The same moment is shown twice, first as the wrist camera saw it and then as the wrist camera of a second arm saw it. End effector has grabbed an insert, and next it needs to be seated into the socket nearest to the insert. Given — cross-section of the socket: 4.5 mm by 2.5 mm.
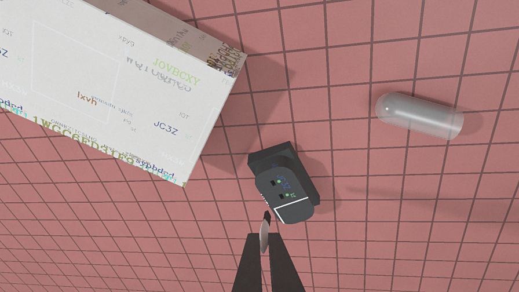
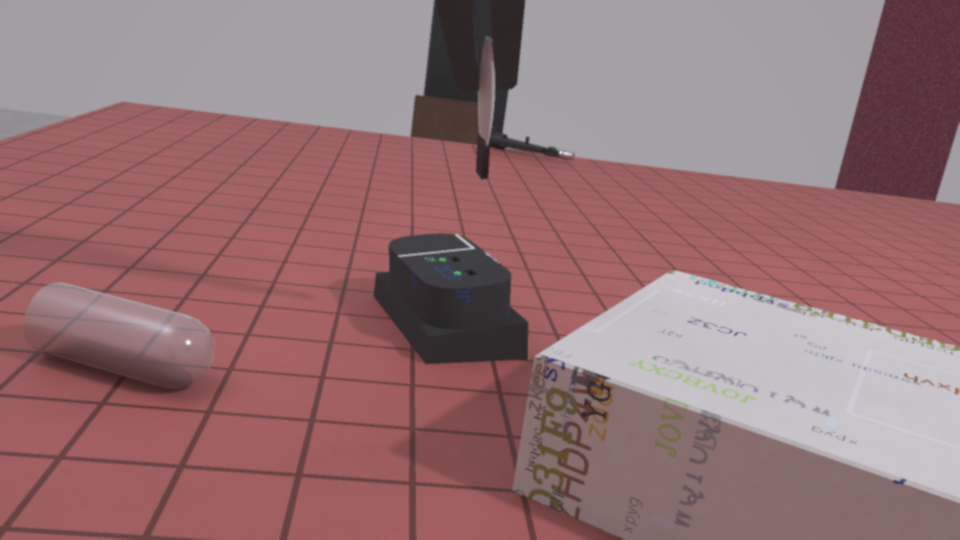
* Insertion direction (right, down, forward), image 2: [-0.02, 0.94, 0.34]
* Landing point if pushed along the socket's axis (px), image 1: (269,180)
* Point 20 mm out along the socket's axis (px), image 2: (472,204)
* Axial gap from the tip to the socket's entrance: 29 mm
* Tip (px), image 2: (482,175)
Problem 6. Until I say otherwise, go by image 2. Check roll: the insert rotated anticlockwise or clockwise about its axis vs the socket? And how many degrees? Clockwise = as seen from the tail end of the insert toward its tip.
Can't tell exactly from this view: probably between 27° clockwise and 4° anticlockwise. A closer look or another angle would help.
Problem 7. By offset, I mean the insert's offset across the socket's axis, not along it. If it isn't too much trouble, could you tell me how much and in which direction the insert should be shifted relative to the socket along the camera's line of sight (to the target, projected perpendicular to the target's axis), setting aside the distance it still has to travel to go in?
2 mm away from the camera
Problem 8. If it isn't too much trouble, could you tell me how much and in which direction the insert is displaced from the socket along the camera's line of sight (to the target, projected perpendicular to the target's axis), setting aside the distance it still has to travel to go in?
2 mm toward the camera
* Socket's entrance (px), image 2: (470,272)
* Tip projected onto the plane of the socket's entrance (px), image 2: (479,275)
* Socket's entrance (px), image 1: (273,183)
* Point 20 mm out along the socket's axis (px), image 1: (272,205)
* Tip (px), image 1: (267,213)
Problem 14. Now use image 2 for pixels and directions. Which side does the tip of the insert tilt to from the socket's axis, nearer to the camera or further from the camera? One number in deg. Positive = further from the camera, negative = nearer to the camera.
21
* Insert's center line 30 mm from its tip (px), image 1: (263,240)
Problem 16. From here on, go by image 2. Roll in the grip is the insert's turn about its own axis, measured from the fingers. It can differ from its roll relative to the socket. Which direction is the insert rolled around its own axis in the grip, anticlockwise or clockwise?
Anticlockwise
